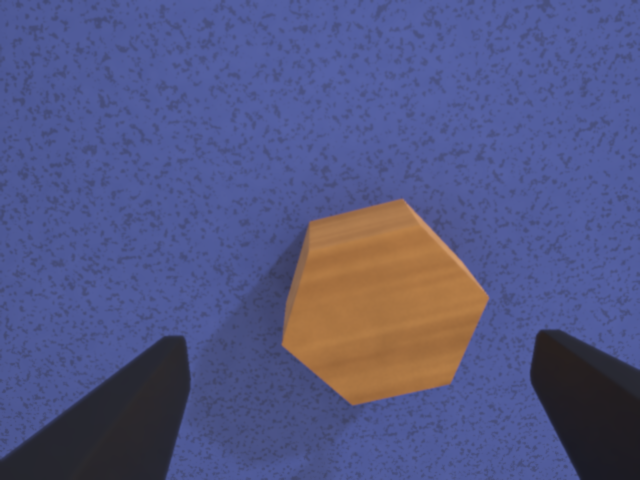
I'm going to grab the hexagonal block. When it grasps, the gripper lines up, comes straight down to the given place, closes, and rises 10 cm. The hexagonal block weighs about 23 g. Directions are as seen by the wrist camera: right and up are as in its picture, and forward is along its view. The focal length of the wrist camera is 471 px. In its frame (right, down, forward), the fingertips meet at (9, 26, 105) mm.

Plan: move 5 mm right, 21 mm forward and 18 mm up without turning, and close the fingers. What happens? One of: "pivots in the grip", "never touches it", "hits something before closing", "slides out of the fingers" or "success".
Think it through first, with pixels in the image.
Open fingertips: (229, 274) and (517, 269)
Their height above the table: 7 mm
Way in: clear.
The fingers overlap it by 15 mm from their tips.
Width at the pads: 48 mm
Once gripped, the pads press on it about 10° from head-on.
Weight: about 23 g
Center of mass: (377, 300), 7 mm horizontally from the middle of where it's gripped
The pads can hold that.
Answer: success

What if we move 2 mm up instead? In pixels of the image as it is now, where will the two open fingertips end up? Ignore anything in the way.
(188, 352) and (532, 347)

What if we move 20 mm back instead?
(158, 387) and (581, 380)

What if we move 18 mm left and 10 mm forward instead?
(125, 349) and (439, 343)

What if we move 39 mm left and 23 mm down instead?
(12, 465) and (358, 458)

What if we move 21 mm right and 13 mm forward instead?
(286, 348) and (592, 343)
